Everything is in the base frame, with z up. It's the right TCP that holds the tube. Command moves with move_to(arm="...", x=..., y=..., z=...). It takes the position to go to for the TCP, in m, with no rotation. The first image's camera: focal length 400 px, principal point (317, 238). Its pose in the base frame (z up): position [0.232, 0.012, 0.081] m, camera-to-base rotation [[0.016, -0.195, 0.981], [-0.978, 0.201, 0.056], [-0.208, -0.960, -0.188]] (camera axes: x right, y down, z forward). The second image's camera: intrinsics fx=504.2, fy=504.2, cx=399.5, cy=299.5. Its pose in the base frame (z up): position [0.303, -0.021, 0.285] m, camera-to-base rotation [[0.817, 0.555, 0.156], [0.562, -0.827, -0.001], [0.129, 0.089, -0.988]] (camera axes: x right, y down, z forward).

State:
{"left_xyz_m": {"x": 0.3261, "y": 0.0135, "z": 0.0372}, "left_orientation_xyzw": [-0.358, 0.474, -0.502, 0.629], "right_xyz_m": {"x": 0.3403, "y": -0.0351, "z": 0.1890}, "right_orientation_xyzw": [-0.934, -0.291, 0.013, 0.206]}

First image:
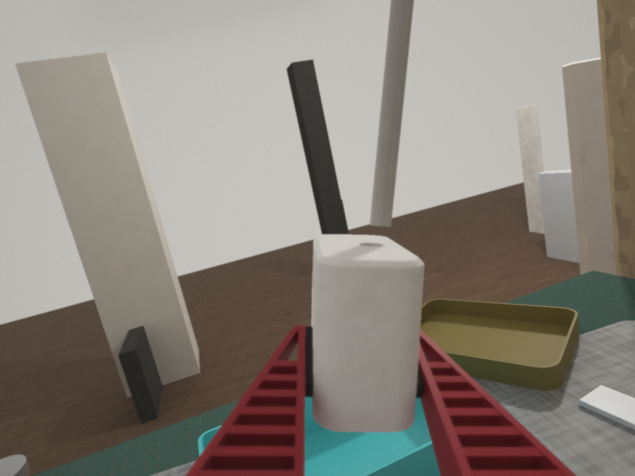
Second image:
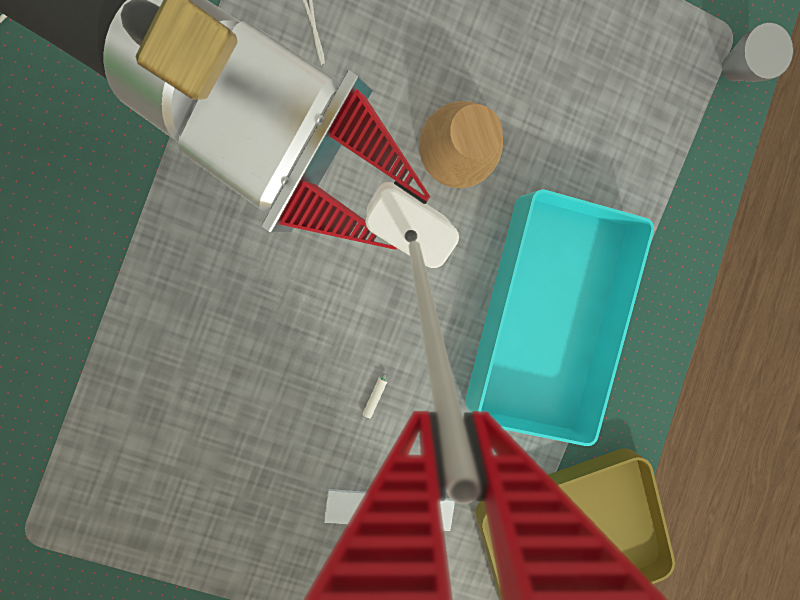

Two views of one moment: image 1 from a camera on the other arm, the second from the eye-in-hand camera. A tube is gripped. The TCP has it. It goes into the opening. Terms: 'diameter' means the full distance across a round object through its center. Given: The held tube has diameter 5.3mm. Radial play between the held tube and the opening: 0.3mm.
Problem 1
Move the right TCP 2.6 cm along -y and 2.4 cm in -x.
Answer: move_to(arm="right", x=0.3163, y=-0.0611, z=0.1890)
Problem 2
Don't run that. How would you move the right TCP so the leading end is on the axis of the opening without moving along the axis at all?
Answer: move_to(arm="right", x=0.3371, y=-0.0328, z=0.1898)
